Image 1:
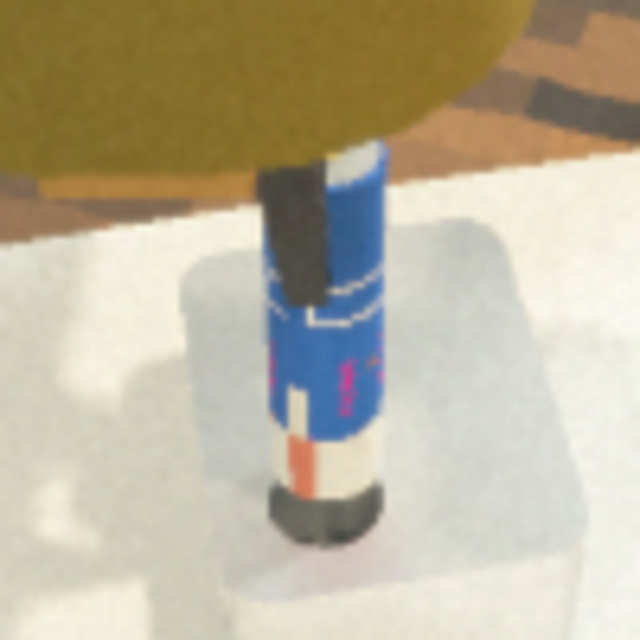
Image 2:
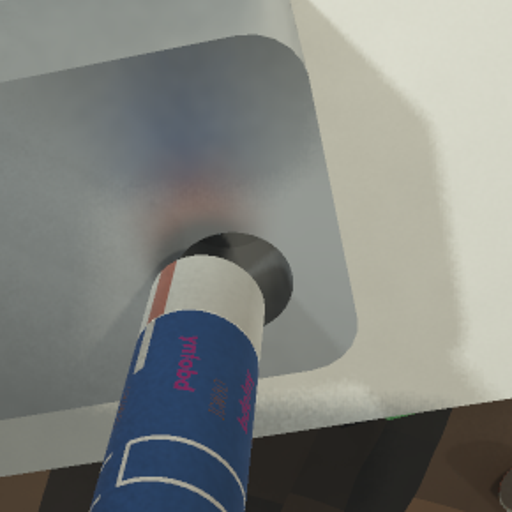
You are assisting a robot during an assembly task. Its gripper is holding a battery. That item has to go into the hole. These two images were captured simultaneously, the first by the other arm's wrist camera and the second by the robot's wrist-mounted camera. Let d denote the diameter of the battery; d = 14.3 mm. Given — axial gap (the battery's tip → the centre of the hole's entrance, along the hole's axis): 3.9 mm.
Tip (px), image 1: (326, 462)
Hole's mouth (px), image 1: (326, 500)
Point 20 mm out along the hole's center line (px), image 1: (317, 405)
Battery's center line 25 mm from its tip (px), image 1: (324, 319)
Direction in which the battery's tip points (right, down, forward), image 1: [0.01, 0.73, 0.69]
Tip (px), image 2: (207, 303)
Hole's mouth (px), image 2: (232, 283)
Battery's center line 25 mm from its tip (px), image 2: (178, 455)
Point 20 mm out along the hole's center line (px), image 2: (238, 399)
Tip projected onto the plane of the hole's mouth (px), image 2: (206, 283)
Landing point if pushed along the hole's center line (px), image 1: (328, 480)
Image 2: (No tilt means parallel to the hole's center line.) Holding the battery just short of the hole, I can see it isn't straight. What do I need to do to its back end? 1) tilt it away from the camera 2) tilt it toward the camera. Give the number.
1
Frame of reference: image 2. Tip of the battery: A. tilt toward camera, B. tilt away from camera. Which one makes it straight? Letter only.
A
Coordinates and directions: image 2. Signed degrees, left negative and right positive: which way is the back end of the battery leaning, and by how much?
-7°
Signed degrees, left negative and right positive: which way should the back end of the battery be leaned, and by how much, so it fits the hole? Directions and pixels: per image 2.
+7°
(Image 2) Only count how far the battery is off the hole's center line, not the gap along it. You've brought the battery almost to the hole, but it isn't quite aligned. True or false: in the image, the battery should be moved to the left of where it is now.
False
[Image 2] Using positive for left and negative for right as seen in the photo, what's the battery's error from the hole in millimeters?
+3.2 mm
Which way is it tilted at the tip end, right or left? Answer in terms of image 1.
left
